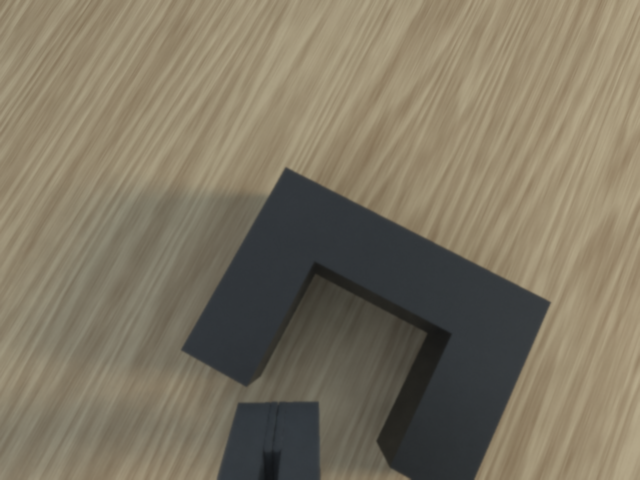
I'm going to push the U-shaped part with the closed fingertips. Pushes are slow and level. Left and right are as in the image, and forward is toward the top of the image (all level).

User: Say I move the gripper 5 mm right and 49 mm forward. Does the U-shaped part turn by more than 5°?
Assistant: Yes.

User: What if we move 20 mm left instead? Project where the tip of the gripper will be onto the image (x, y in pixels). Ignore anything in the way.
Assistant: (204, 428)

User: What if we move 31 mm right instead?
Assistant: (395, 428)

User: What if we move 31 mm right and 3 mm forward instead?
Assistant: (395, 418)
